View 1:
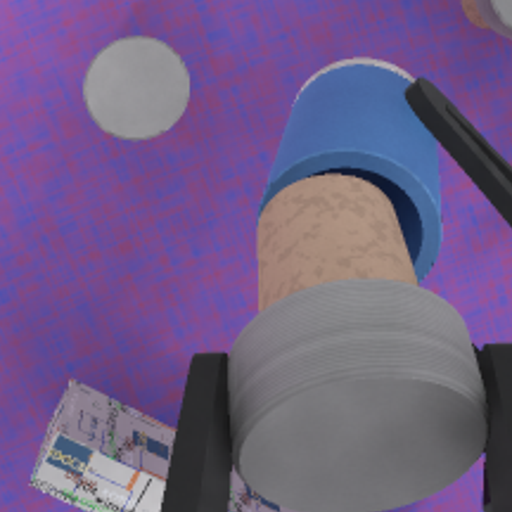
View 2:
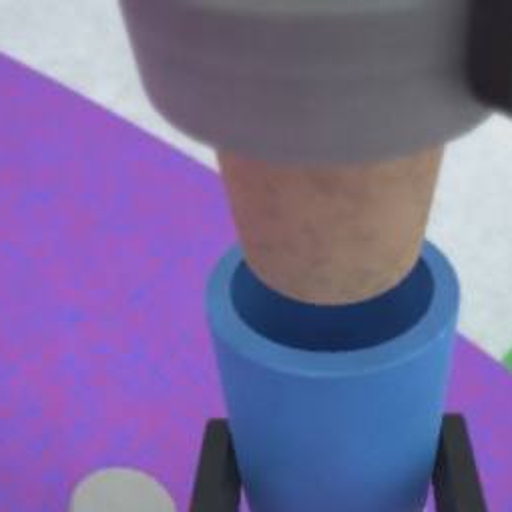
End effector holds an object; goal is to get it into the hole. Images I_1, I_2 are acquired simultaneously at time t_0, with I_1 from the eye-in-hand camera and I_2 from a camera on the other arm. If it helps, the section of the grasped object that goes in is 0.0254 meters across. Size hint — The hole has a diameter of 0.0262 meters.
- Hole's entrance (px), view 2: x=331, y=280
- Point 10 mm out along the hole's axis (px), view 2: x=330, y=216
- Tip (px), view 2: x=331, y=228
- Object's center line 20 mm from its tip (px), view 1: x=341, y=315
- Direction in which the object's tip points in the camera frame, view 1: [-0.10, -0.81, 0.57]
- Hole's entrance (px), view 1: x=348, y=233
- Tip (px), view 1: x=327, y=229
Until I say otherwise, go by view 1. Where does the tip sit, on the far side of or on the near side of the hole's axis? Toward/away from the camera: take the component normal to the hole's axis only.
Near side
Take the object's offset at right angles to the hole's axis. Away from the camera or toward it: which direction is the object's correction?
Away from the camera.
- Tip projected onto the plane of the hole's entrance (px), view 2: x=332, y=257
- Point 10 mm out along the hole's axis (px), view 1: x=344, y=264
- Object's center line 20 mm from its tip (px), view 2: x=329, y=112
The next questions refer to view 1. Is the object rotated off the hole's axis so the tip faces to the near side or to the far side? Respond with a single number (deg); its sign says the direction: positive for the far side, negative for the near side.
-10.1
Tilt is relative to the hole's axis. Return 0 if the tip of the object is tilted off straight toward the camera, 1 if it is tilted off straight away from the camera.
0
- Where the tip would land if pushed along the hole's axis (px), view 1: x=329, y=215
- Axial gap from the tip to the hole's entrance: 4.8 mm
